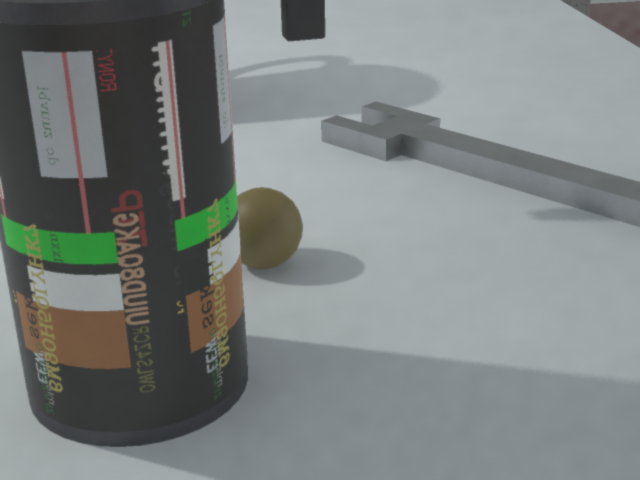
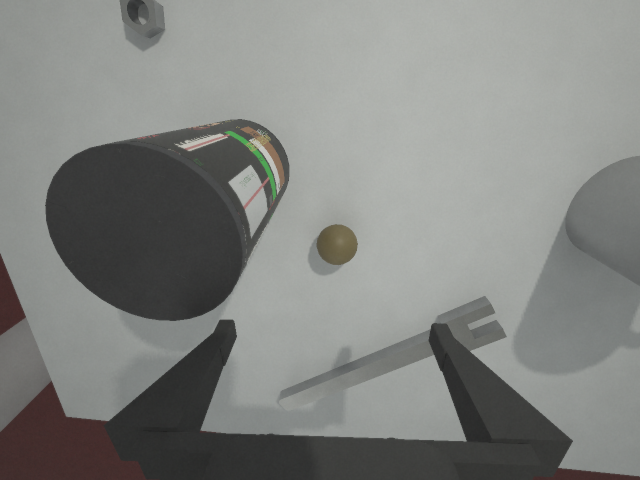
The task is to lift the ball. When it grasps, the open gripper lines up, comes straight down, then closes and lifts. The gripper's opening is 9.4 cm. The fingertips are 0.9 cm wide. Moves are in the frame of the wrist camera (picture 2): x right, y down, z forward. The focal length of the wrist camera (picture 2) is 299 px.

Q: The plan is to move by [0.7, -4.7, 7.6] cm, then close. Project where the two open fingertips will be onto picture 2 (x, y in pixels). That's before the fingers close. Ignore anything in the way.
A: [273, 235] and [400, 235]

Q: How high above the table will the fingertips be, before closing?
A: 0.9 cm

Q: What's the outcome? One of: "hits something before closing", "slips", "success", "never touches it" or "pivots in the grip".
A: success

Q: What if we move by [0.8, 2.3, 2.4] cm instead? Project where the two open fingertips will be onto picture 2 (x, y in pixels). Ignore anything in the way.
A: [261, 355] and [427, 359]

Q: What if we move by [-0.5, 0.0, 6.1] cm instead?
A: [253, 302] and [389, 304]

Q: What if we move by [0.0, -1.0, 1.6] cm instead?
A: [244, 302] and [418, 304]

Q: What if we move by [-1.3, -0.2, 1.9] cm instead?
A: [223, 315] and [393, 318]
